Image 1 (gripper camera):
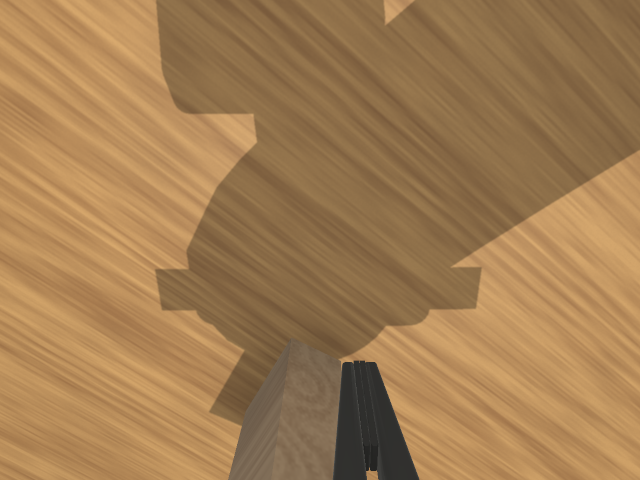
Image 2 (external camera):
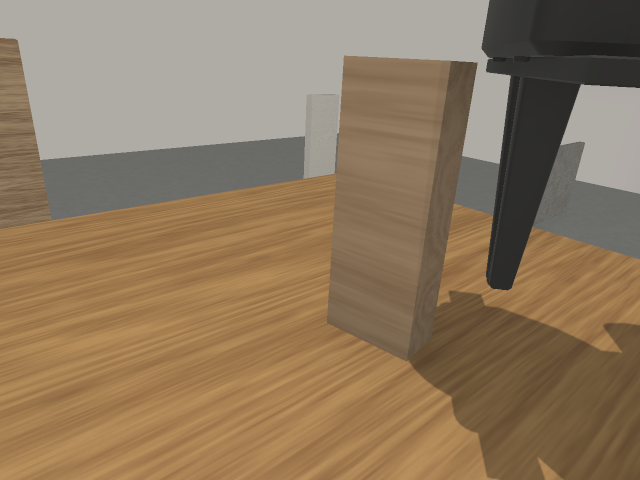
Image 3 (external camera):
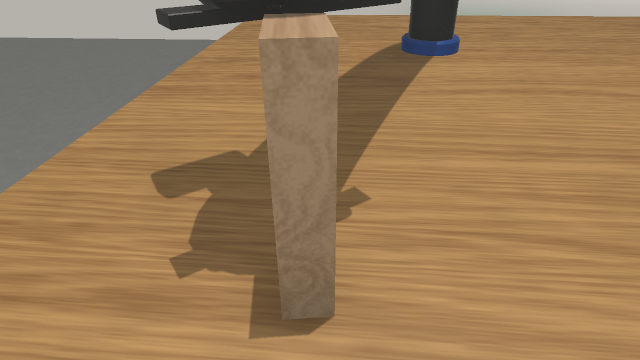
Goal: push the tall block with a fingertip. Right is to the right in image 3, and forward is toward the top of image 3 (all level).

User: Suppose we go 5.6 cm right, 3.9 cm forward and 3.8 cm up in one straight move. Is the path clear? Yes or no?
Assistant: Yes
